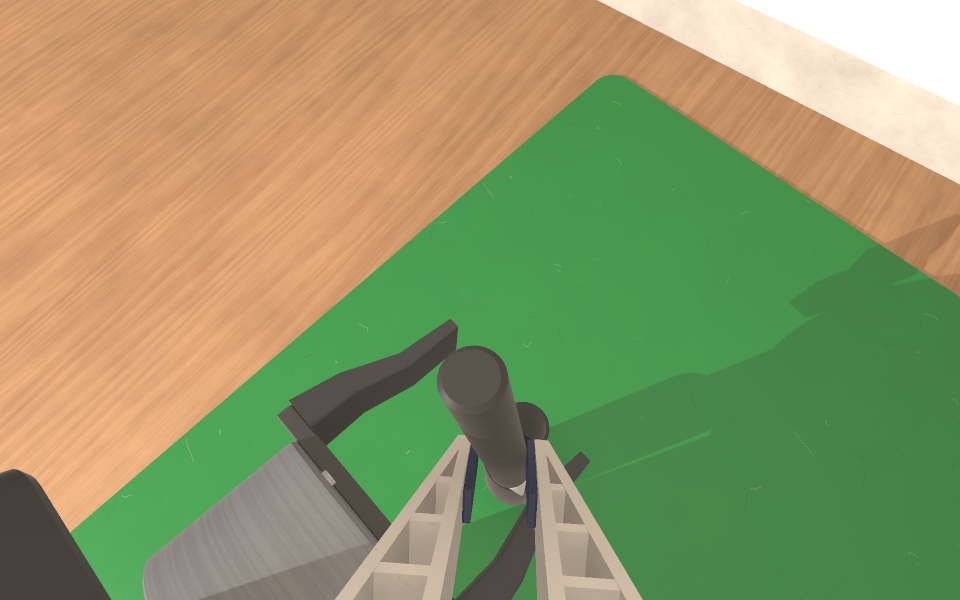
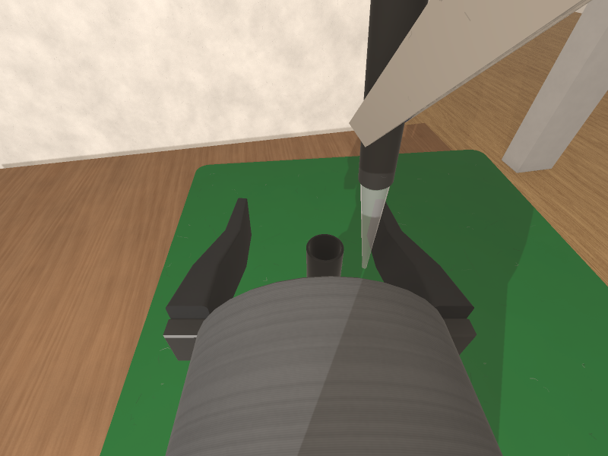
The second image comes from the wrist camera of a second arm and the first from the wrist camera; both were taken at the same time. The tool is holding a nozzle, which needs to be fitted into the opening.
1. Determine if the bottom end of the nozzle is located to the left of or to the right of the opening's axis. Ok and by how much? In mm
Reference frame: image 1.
Left, 2 mm
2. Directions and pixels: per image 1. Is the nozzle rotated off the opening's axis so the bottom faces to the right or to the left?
Right
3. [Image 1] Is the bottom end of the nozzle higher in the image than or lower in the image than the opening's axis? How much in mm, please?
Lower, 24 mm
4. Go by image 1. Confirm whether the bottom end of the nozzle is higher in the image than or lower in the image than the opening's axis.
Lower
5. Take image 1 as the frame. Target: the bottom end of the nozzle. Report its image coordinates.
(521, 492)
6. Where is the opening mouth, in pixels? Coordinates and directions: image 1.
(523, 427)
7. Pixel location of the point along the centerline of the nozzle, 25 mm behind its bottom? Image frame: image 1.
(516, 481)
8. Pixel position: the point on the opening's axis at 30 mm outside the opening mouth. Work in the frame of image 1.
(526, 406)
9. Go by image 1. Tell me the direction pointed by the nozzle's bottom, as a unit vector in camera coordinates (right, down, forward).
[0.12, 0.42, 0.90]
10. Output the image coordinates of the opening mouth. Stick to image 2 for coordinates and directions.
(324, 247)
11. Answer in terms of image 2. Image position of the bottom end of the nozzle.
(364, 266)
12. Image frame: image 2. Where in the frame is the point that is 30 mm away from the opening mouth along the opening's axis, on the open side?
(327, 203)
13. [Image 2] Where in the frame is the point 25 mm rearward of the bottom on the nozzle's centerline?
(368, 232)
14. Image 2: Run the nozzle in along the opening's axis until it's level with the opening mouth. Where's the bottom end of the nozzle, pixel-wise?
(362, 274)
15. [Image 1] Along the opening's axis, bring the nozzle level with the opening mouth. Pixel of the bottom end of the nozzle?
(520, 495)
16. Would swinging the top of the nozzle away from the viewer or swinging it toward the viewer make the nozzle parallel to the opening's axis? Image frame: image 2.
Away
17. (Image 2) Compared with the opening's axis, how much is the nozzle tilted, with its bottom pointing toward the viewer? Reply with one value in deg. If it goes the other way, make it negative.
-4
